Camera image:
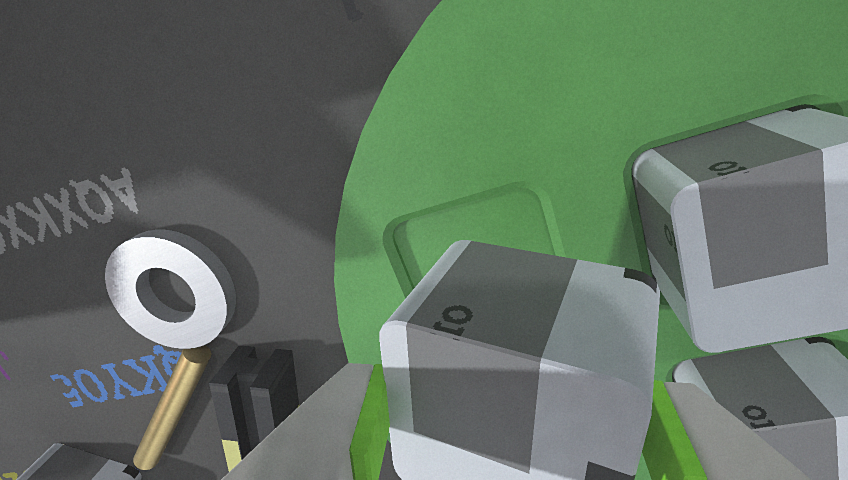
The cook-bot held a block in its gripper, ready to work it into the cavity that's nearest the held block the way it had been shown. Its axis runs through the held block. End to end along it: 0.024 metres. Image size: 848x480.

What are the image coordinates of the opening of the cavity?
(480, 275)

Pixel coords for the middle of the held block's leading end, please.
(538, 336)

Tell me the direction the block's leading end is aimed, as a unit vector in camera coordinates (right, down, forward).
[0.43, -0.45, 0.78]

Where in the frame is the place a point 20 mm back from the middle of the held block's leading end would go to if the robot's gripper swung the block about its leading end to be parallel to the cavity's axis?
(551, 422)

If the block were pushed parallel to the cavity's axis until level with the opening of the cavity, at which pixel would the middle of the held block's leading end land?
(527, 264)

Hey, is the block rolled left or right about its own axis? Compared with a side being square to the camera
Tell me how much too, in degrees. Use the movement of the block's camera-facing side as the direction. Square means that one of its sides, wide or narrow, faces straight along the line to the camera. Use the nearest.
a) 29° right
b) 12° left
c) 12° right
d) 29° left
b

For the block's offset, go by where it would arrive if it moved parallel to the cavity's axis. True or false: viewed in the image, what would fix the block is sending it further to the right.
False

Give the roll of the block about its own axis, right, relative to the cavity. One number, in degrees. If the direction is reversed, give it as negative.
19

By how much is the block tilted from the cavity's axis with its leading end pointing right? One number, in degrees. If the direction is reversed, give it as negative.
18

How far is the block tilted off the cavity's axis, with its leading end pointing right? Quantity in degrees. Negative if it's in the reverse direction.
18

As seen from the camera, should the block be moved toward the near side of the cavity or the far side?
far

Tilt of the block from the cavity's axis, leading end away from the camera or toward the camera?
Toward

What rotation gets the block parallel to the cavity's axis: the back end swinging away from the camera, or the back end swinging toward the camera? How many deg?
Toward, 3°
